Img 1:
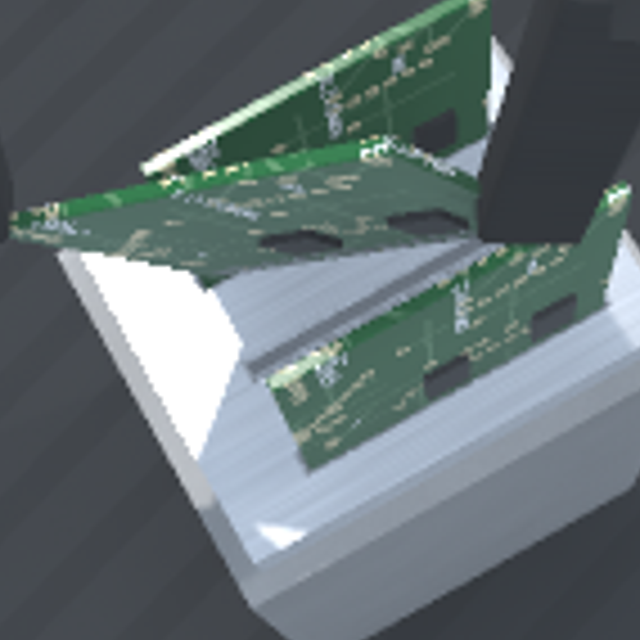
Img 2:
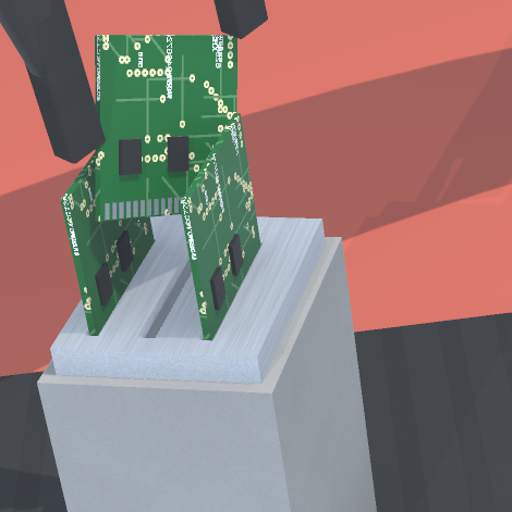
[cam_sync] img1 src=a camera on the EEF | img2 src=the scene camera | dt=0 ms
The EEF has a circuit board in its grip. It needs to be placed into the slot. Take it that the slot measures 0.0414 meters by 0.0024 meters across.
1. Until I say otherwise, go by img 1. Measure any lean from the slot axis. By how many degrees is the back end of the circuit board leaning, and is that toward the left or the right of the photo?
23°, toward the left.
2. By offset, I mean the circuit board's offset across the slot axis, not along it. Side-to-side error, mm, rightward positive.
-2.1 mm
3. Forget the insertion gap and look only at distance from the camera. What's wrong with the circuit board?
Too close to the camera.
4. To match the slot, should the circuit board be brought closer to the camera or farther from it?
Farther
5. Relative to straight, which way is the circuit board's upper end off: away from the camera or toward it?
Its upper end is off toward the camera.
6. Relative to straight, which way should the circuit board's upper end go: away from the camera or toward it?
Its upper end should go away from the camera.
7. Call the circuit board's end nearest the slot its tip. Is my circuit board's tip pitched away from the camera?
Yes.
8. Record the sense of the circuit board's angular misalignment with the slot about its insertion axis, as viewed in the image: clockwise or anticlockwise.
clockwise
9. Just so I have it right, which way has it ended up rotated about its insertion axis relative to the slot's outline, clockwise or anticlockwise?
Clockwise
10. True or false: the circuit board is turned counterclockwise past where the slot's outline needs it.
False
